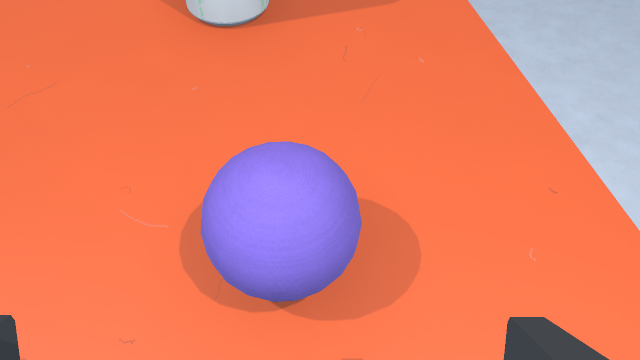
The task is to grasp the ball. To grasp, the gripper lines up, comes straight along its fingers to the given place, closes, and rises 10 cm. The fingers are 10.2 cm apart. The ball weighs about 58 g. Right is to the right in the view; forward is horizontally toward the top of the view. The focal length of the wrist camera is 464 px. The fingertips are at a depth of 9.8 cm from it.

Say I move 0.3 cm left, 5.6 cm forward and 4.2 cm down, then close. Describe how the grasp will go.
It's held firmly, and lifts cleanly.
